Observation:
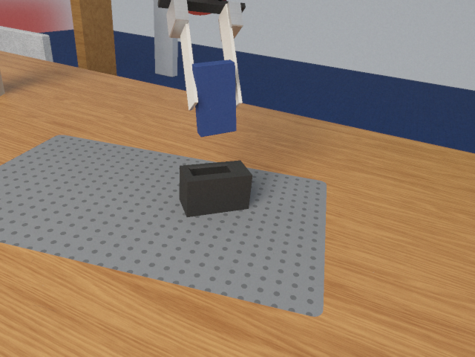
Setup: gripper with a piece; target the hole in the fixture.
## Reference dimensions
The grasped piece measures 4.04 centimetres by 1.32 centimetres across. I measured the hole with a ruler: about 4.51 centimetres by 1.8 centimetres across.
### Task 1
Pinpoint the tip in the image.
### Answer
(216, 132)

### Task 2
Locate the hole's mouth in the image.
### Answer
(211, 169)

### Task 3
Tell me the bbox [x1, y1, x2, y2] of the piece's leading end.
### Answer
[197, 126, 236, 137]

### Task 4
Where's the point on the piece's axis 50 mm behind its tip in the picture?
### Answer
(214, 86)

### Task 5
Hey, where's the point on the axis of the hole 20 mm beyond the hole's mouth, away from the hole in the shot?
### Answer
(211, 153)

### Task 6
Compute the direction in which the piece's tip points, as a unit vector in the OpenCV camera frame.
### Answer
[0.02, 0.86, 0.51]

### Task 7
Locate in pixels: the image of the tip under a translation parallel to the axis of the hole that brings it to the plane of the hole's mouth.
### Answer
(214, 171)

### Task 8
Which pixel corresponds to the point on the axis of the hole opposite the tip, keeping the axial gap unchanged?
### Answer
(213, 130)

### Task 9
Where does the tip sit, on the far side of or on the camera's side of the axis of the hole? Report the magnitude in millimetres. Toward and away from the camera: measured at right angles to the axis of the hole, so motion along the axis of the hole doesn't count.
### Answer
Can't tell exactly from this view: probably between 11.0 mm to the camera's side and 0.0 mm. I'd look again from closer, or from another side.

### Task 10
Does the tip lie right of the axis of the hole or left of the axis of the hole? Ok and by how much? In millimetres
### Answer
right, 4.3 mm

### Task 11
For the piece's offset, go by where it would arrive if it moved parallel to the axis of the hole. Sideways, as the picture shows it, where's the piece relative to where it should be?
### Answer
Too far right

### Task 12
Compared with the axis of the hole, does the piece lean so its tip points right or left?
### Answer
right

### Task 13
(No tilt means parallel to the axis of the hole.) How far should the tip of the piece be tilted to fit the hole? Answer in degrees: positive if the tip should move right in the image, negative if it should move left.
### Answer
-5.8°

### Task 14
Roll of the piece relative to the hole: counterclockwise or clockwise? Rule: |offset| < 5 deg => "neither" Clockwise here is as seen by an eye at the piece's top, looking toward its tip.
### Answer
neither
